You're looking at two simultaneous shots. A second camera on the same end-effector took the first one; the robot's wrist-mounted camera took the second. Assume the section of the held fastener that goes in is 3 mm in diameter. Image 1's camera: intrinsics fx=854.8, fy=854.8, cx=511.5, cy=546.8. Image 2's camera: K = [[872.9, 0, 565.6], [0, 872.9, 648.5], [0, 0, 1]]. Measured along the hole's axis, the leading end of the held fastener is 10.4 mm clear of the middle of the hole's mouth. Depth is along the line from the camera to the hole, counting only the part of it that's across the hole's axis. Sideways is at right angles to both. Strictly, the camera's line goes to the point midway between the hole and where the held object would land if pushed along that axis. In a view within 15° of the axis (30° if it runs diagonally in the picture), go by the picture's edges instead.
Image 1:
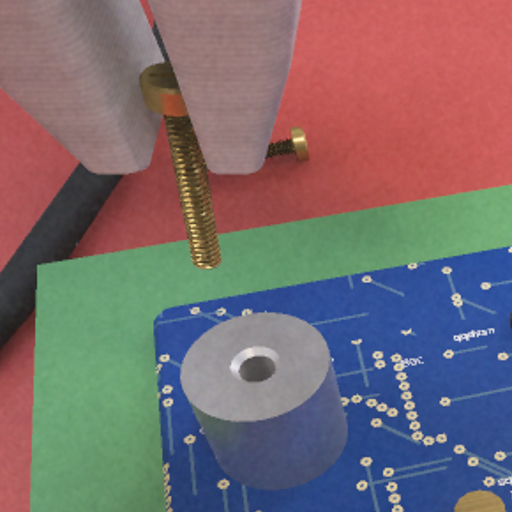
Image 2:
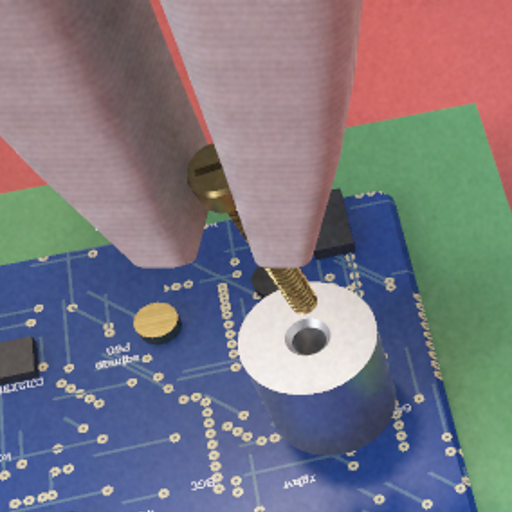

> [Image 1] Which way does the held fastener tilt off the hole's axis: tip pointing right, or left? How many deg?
9 degrees left
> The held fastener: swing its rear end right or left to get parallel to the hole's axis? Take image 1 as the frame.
Left
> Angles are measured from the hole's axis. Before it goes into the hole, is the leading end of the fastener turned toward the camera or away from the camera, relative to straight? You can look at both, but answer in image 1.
toward
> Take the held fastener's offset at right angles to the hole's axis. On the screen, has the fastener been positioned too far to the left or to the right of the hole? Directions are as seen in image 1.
It has been positioned too far to the left.
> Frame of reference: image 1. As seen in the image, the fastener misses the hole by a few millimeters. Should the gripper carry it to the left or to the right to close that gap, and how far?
To the right, 1.0 mm
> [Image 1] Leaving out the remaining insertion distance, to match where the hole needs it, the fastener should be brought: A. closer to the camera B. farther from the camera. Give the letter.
A
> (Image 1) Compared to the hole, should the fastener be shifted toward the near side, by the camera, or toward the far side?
Toward the near side, 5.3 mm.
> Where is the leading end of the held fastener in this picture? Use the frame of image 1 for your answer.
(207, 261)
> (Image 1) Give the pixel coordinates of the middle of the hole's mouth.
(255, 364)
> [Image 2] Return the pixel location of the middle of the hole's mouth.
(307, 336)
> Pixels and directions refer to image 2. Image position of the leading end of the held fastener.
(304, 303)
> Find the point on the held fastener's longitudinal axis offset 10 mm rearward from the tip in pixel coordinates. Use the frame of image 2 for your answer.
(261, 237)
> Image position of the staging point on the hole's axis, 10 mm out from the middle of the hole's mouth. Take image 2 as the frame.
(281, 273)
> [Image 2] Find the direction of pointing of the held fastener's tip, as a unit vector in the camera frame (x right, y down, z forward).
[0.12, 0.25, 0.96]
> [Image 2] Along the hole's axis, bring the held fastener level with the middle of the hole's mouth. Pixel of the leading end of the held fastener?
(329, 368)
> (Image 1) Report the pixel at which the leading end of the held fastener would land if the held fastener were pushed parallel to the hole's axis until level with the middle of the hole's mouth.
(234, 335)
